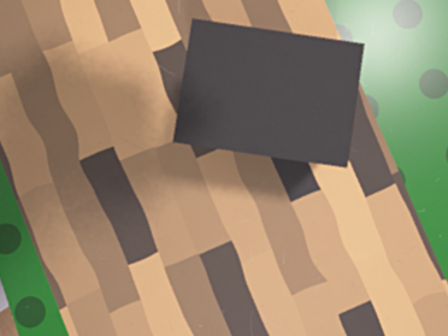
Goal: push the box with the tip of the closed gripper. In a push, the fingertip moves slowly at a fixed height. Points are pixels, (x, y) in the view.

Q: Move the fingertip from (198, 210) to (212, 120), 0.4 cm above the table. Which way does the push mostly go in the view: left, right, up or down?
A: up

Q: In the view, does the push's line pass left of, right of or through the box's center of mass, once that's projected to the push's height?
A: Left of it

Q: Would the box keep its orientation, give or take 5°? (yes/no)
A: no
